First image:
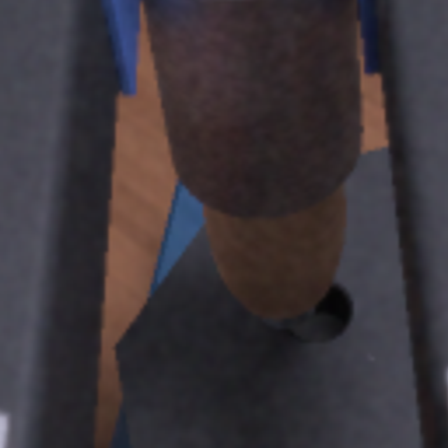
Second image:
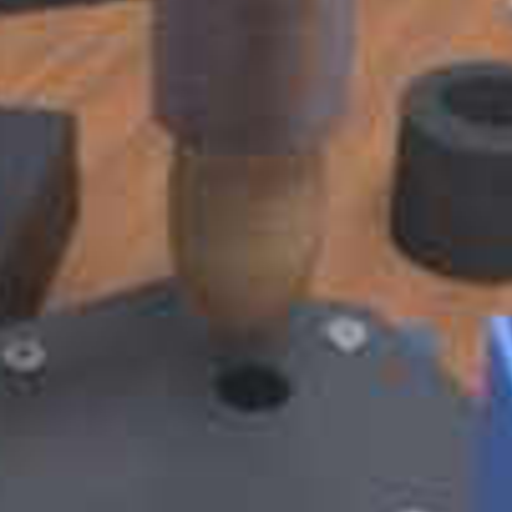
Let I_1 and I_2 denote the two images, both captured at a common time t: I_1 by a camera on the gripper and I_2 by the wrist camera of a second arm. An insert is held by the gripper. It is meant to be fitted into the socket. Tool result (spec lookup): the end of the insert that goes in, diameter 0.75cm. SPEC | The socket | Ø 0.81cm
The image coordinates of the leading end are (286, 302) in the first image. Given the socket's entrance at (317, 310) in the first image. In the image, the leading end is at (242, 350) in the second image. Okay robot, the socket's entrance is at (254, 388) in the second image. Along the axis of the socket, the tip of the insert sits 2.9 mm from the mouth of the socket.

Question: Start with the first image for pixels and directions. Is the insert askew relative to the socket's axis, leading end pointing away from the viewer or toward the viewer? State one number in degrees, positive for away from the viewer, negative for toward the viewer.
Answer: 0
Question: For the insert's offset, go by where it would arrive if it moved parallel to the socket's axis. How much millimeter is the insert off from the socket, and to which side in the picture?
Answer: 3.7 mm to the left
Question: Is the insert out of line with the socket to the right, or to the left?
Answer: left
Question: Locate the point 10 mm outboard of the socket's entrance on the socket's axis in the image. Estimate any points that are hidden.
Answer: (313, 264)
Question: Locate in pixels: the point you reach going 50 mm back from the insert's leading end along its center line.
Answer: (254, 25)
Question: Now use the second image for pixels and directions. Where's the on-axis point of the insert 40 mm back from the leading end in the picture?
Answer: (251, 38)
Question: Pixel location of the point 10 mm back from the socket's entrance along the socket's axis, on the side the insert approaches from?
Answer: (257, 317)
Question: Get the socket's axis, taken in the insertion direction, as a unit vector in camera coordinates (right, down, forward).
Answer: [-0.01, 0.81, 0.59]
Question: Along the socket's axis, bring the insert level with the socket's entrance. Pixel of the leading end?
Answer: (241, 369)
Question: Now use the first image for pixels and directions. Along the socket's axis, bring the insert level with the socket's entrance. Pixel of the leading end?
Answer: (288, 315)
